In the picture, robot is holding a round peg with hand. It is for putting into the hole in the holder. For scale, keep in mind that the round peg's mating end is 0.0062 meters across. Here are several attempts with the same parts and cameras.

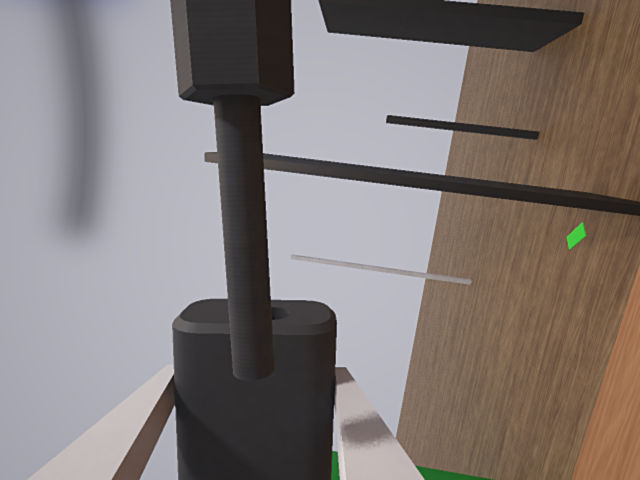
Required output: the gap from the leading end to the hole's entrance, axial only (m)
0.0003 m

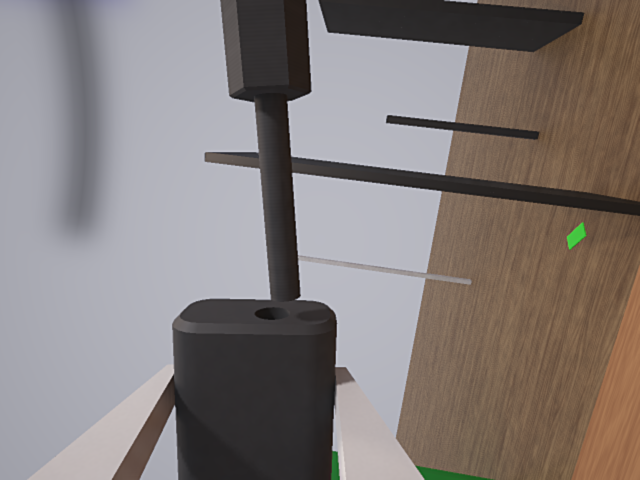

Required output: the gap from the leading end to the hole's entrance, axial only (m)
0.0048 m

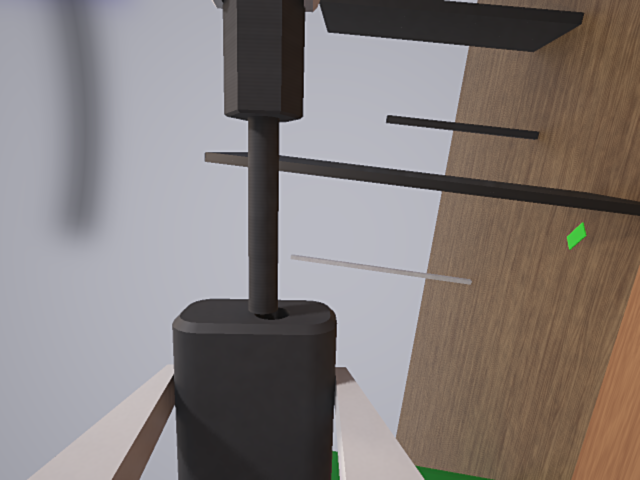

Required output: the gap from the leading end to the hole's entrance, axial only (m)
0.0011 m

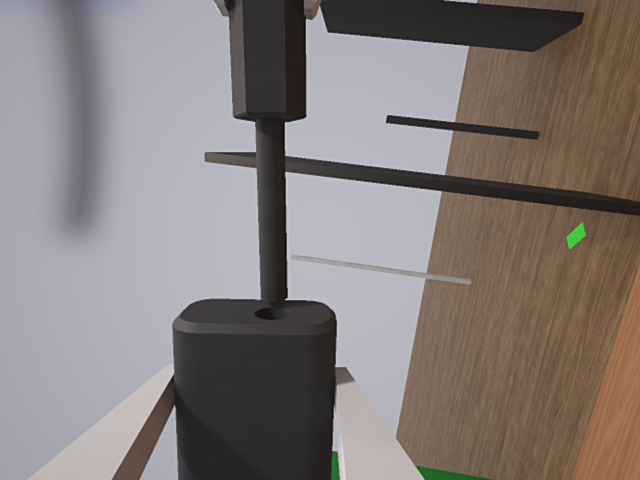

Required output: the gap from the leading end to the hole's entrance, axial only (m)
0.0017 m

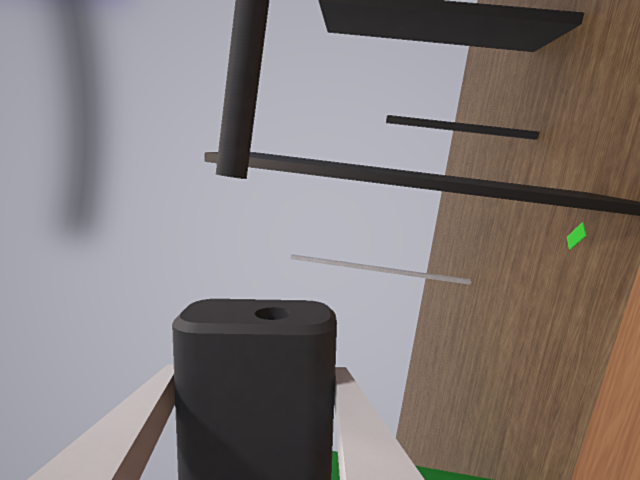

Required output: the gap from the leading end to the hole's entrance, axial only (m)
0.0289 m

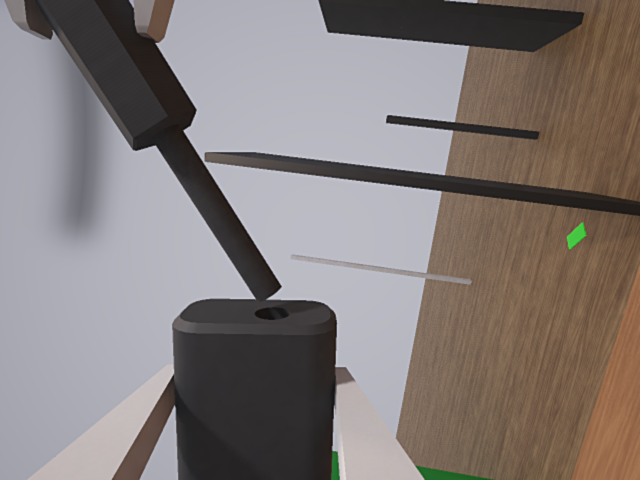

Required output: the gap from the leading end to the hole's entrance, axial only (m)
0.0039 m

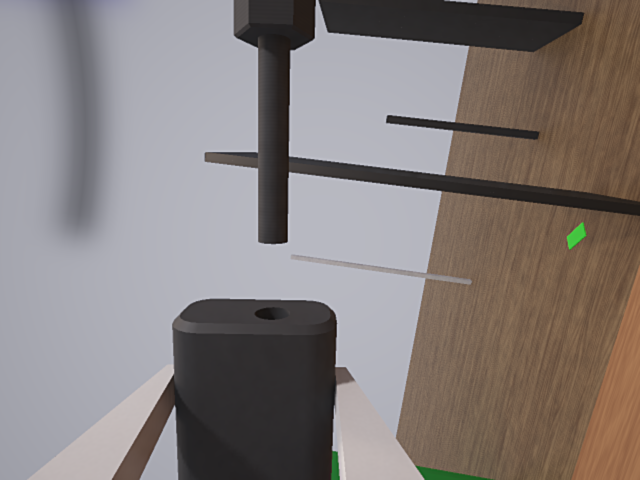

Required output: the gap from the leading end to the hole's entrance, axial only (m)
0.0157 m

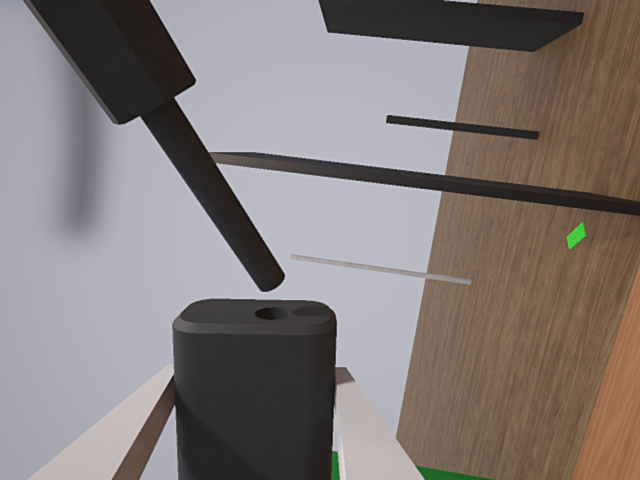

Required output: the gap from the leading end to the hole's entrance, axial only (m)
0.0075 m
